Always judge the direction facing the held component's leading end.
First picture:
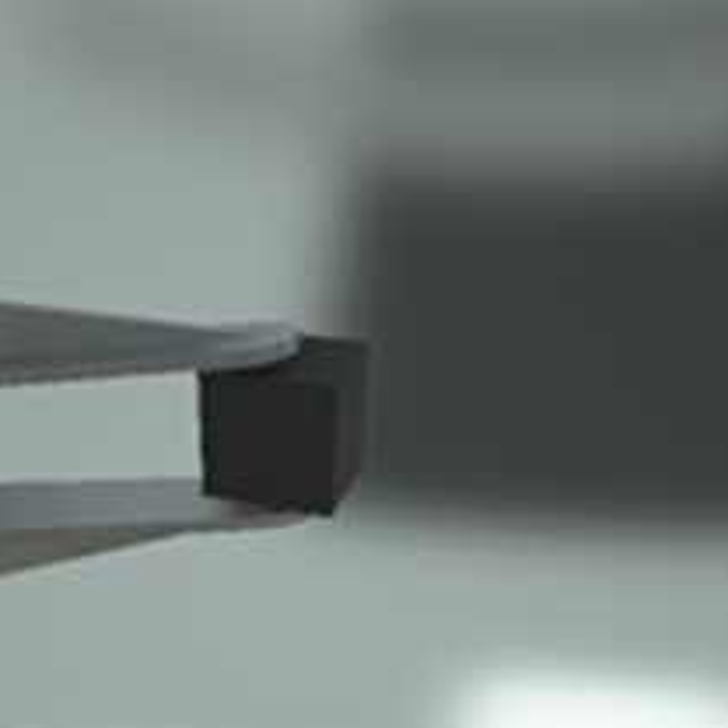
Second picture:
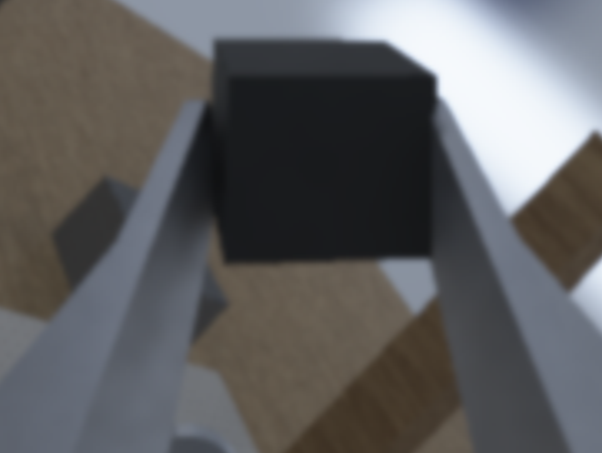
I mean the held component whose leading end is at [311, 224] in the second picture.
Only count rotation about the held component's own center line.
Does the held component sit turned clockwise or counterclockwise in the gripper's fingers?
clockwise
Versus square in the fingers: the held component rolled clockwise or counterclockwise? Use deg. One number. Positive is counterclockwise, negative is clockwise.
-10.1
